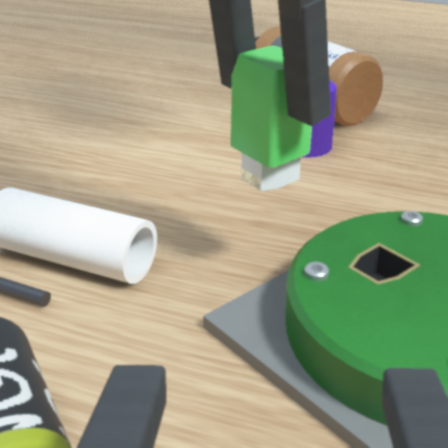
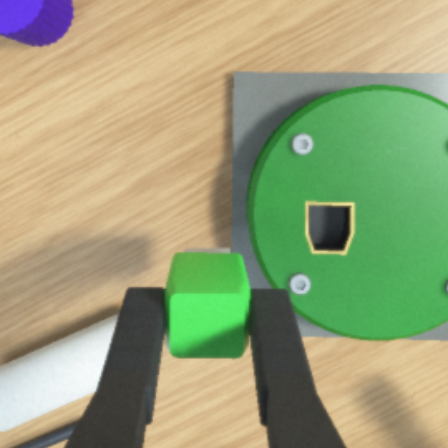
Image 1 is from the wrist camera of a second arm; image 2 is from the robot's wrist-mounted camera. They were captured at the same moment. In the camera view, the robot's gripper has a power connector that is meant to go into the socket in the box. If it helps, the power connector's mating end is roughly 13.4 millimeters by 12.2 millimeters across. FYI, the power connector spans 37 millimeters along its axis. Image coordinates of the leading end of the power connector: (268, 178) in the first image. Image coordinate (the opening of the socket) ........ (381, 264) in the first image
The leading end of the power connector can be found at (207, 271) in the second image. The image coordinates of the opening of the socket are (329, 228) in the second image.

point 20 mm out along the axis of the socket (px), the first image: (389, 200)
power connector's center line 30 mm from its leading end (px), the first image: (273, 81)
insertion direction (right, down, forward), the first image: [-0.03, 0.89, 0.45]
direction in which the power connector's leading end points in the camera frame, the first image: [-0.05, 0.88, 0.47]
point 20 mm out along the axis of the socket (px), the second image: (344, 244)
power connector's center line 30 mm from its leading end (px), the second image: (207, 313)
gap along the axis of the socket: 15.3 mm
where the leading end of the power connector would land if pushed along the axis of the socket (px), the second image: (209, 256)
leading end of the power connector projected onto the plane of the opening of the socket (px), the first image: (266, 223)

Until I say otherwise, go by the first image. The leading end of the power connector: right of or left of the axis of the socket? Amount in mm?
left, 33.5 mm

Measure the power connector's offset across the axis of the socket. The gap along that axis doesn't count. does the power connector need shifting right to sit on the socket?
yes

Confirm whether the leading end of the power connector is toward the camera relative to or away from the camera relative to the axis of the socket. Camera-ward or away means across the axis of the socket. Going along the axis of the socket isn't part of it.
away

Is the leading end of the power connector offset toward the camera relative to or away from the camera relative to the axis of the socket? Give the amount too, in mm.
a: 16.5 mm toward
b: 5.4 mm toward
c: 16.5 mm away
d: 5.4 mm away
c

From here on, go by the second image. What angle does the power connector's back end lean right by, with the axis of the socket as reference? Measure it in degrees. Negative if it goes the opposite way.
2

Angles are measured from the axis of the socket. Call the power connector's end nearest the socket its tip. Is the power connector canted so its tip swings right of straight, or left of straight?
Left
